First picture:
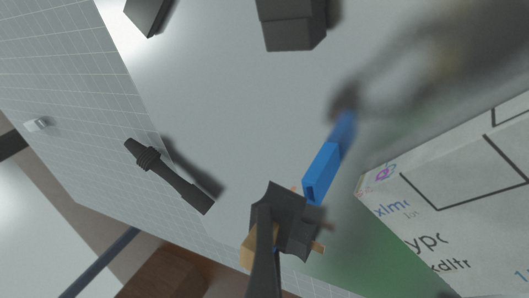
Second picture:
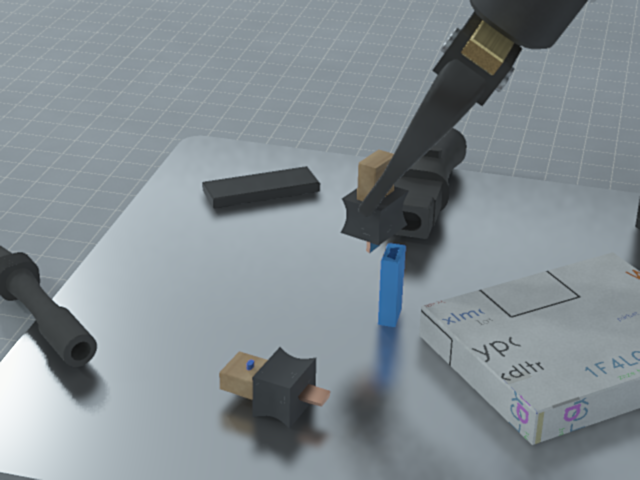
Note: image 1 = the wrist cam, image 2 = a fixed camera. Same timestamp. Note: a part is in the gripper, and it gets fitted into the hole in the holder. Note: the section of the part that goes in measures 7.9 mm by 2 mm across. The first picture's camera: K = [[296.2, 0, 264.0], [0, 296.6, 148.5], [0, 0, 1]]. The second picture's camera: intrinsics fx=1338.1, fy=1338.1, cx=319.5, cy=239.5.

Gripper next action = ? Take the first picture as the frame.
Twist the part 19 deg counterclockwise, as seen from its tail end. Shift the part 6.6 mm right and 3.9 mm toward the camera. Then slide it straight in.
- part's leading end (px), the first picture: (293, 191)
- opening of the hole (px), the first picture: (310, 193)
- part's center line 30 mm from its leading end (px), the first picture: (258, 245)
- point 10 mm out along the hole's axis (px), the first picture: (300, 211)
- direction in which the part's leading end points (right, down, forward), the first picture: [0.49, -0.56, 0.67]
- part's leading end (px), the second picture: (372, 248)
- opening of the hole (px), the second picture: (393, 252)
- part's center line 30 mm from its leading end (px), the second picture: (376, 175)
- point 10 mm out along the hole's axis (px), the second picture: (394, 229)
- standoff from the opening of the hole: 0.5 mm
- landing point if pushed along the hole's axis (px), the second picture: (372, 250)
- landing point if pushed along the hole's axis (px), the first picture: (293, 190)
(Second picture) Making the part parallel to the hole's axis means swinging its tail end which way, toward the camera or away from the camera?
toward
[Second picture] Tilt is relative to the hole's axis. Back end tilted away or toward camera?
away
